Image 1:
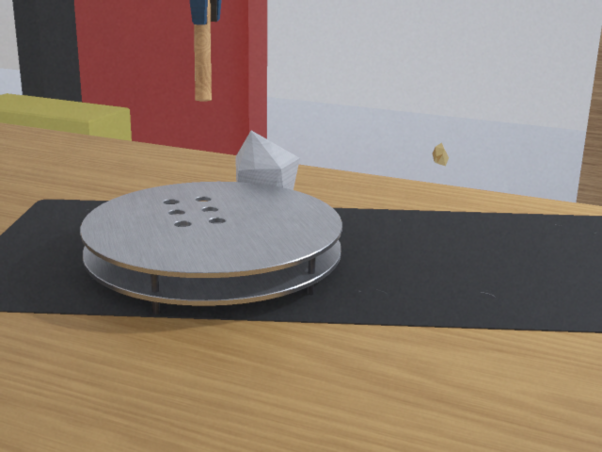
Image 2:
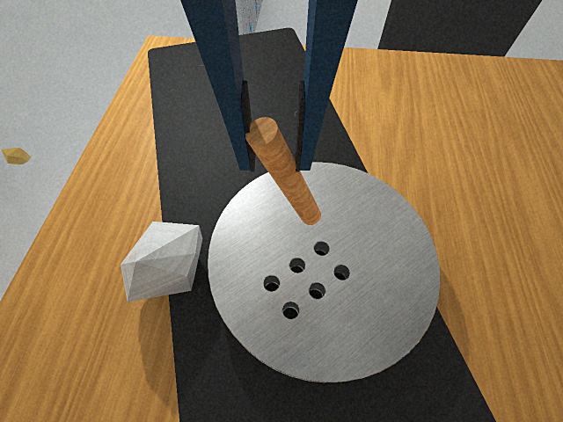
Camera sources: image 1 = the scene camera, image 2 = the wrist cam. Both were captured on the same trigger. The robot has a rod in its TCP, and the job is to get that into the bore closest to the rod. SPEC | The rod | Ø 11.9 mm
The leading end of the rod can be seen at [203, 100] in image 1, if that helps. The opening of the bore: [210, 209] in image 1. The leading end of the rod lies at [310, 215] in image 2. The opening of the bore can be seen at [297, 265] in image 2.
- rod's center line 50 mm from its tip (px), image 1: [202, 31]
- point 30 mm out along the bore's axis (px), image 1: [209, 172]
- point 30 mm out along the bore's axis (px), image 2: [299, 250]
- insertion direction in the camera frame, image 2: [0.00, 0.50, 0.86]
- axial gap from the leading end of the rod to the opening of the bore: 86.0 mm
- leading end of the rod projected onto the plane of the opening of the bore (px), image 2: [302, 266]
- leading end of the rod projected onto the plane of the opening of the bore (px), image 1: [206, 210]
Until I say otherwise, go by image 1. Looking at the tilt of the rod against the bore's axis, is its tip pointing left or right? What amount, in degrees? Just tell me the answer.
left, 0.5 deg
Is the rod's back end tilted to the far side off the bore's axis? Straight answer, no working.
yes
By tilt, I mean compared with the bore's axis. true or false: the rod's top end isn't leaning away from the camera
false
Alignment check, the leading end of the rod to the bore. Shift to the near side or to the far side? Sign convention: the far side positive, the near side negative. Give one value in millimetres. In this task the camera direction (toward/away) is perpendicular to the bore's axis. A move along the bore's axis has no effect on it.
2.9
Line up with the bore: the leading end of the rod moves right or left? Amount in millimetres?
right, 3.0 mm
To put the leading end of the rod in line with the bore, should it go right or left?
right
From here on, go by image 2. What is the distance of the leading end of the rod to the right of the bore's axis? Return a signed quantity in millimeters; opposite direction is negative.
4.1
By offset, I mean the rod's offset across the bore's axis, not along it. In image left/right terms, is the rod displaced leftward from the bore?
No
